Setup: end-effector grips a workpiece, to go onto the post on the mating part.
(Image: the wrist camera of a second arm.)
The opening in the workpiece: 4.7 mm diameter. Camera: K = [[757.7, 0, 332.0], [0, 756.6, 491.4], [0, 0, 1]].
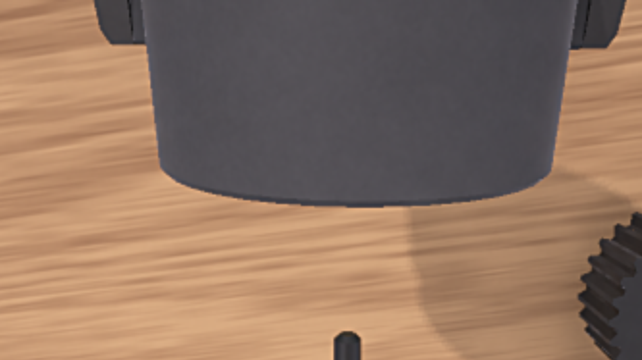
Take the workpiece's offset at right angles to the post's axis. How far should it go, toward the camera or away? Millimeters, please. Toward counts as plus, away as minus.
+13.8 mm

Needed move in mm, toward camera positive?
13.8 mm

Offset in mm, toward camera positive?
-13.8 mm

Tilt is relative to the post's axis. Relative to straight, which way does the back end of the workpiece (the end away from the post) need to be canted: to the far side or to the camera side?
Far side

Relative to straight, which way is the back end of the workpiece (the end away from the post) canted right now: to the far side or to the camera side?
Camera side

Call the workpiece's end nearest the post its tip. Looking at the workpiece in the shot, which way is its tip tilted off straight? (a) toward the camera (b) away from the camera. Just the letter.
b
